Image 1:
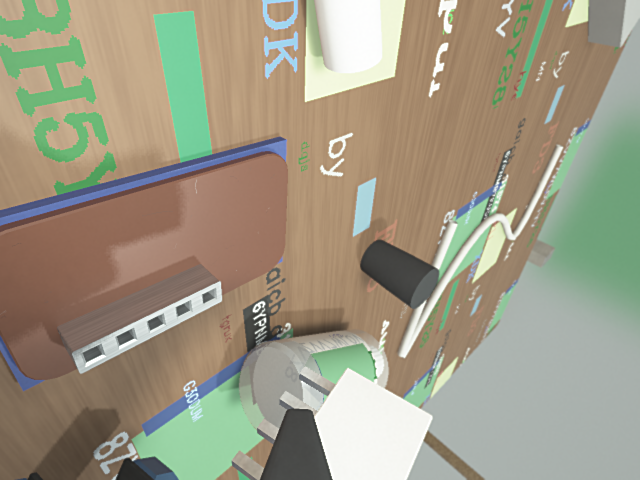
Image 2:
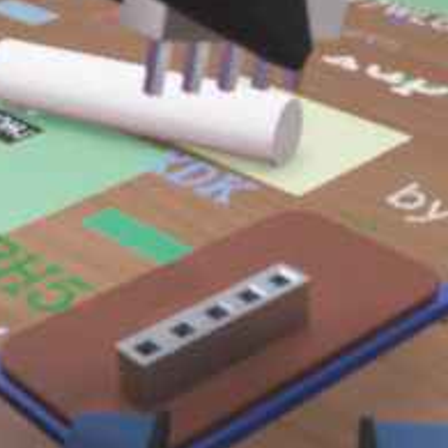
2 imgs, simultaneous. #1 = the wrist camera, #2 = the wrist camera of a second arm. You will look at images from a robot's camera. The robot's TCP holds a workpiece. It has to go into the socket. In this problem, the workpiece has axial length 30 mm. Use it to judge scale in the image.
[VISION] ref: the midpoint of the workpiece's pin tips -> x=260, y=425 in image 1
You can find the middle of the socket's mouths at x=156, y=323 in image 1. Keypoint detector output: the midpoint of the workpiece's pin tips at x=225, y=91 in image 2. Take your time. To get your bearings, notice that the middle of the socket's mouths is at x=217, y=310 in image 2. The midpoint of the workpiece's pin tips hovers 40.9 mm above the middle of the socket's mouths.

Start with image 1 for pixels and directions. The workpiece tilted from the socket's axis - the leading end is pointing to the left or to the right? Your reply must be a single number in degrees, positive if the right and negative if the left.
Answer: -13
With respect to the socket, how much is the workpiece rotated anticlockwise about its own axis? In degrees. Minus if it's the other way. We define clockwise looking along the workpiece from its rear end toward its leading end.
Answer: +2
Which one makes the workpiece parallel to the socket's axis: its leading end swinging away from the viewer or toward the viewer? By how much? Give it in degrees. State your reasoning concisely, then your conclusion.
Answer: Leading end at x=260, y=425
10 mm back along its center line: x=299, y=452
If it were straight, that would be at x=291, y=461
The difference has a component of 1.8 px away from the viewer
At about 1.64 px/mm, that's 1.8 / 1.64 = 1.1 mm
Its rear end leans asin(1.1 / 10) = 6° that way, so its leading end points toward the viewer
Answer: 6° away
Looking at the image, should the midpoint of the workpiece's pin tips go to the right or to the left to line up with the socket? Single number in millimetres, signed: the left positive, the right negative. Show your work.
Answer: Leading end at x=260, y=425, socket at x=156, y=323
Gap along the axis ≈ 40.9 mm
Pushed straight in, it lands at x=167, y=317
Its miss has a component of 11.7 px to the right
Scale that way ≈ 4.06 px/mm
Offset = 11.7 / 4.06 = 2.9 mm
Answer: +2.9
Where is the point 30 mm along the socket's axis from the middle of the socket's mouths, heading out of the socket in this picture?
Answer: x=219, y=399
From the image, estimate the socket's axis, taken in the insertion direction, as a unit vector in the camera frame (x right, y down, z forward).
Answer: [-0.69, -0.46, 0.55]
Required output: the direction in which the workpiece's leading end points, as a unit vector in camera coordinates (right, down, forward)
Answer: [-0.85, -0.38, 0.37]
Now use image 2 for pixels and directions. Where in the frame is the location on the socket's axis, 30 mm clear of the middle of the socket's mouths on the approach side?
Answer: x=213, y=158
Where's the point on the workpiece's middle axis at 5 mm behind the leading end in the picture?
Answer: x=231, y=61
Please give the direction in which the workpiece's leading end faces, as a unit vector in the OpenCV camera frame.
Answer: [-0.21, 0.90, 0.38]
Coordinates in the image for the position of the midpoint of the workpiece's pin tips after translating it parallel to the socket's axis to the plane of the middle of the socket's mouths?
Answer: x=229, y=303
